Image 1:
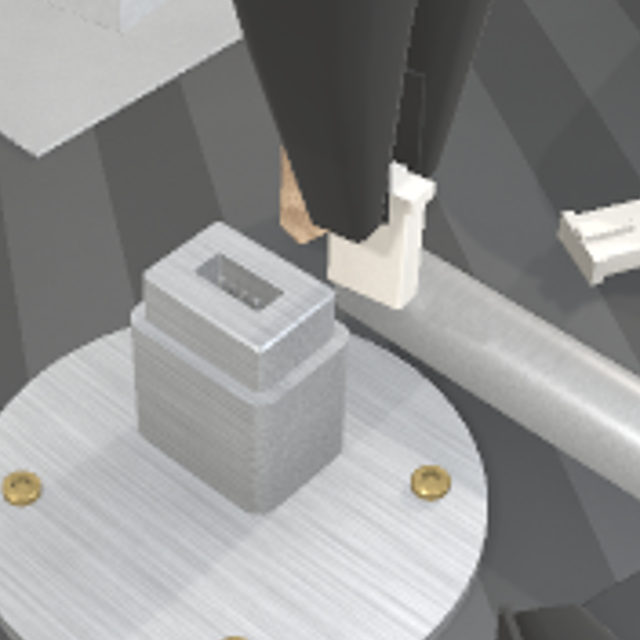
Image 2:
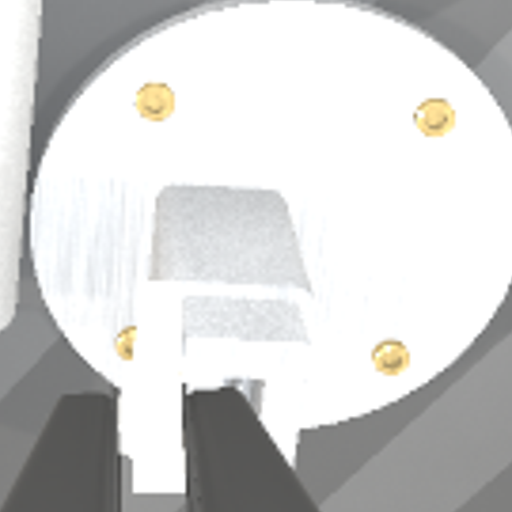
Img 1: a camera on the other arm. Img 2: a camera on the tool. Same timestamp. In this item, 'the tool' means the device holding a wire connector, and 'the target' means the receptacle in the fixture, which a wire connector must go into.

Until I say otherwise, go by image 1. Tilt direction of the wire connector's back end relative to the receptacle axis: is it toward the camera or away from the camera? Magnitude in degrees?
Away, 4 degrees

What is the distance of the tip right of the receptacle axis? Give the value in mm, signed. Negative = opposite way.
17.0

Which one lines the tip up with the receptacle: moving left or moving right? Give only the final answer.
Left

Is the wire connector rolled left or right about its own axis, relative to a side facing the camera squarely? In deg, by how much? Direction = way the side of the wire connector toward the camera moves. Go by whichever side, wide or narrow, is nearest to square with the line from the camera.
Left, 30 degrees

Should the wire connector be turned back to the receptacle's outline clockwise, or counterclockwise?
clockwise

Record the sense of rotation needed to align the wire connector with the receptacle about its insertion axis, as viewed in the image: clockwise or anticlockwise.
clockwise

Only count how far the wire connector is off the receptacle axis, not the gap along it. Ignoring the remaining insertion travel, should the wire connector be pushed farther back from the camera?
Yes.

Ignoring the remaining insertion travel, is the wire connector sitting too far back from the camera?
No.

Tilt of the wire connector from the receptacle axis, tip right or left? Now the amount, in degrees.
Left, 1 degree

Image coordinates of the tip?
(371, 287)

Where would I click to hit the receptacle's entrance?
(238, 281)

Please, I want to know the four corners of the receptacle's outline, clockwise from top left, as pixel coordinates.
(192, 271), (219, 251), (285, 292), (258, 313)

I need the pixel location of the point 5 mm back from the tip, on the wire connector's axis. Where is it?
(374, 256)

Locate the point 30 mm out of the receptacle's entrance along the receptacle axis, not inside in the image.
(235, 93)

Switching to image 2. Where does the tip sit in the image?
(161, 318)

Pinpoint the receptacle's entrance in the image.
(238, 418)

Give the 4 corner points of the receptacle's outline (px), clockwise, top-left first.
(222, 376), (265, 379), (254, 458), (212, 456)

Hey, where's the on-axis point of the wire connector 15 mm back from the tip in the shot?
(157, 423)

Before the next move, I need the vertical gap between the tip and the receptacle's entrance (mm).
0.4 mm

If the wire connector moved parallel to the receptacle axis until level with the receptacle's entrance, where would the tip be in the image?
(161, 316)

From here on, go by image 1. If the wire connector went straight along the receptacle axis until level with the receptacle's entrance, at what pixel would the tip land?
(371, 289)

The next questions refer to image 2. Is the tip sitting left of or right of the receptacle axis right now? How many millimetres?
Left, 7.5 mm

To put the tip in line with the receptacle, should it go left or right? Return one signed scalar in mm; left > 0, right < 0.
-7.5

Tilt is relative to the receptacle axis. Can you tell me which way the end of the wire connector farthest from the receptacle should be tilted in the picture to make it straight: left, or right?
Right
